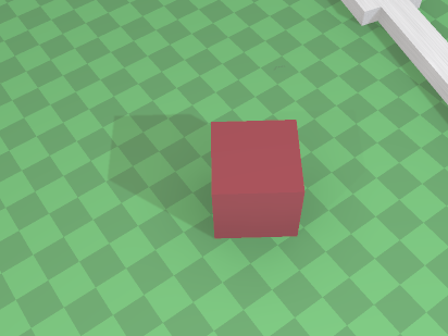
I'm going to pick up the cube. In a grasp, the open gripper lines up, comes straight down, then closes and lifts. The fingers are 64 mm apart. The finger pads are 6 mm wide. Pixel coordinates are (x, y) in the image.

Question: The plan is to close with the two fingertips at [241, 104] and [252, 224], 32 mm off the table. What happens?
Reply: It's held firmly, and lifts cleanly.
